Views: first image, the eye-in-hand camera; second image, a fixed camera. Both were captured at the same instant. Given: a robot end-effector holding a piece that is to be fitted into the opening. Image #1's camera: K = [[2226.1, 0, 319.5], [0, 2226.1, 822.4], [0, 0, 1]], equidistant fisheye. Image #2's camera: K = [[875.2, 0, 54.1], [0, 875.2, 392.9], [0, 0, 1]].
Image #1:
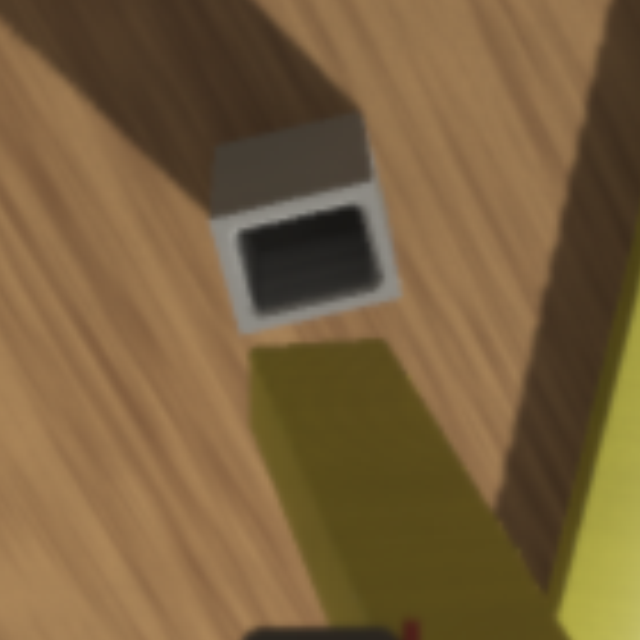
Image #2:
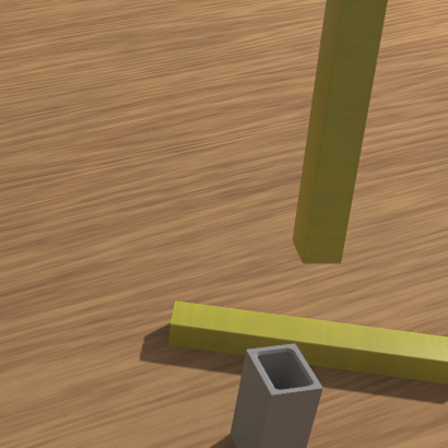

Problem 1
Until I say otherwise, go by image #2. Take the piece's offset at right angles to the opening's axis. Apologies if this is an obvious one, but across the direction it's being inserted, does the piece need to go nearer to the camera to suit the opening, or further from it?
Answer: nearer
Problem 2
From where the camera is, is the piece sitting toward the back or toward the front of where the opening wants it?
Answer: back
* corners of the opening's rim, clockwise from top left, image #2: (256, 353), (290, 349), (312, 383), (276, 388)
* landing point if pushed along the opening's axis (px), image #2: (288, 366)
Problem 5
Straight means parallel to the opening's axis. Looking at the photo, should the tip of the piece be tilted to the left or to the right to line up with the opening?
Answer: To the left.
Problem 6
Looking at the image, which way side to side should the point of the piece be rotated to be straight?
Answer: Left
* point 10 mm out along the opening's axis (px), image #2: (291, 337)
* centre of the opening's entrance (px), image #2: (283, 368)
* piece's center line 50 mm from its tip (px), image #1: (434, 616)
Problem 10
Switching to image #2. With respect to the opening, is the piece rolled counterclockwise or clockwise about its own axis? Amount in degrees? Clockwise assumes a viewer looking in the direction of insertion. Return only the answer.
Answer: clockwise, 13°
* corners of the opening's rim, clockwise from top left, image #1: (232, 233), (359, 203), (379, 284), (254, 314)
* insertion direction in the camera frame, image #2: [0.00, 0.74, 0.67]
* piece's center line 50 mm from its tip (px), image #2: (354, 13)
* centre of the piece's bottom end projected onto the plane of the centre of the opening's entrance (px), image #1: (312, 270)
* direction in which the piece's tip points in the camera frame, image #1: [-0.17, -0.50, 0.85]
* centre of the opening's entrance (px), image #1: (306, 258)
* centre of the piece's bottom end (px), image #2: (316, 251)
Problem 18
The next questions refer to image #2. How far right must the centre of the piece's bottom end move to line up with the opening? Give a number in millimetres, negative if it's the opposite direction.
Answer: -1.0
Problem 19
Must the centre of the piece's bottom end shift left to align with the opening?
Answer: yes
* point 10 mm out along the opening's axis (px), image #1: (307, 288)
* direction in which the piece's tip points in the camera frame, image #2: [0.02, 0.83, 0.56]
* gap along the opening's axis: 34.2 mm
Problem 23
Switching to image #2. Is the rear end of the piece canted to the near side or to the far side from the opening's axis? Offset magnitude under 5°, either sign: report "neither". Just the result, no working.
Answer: far side
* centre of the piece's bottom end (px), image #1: (318, 386)
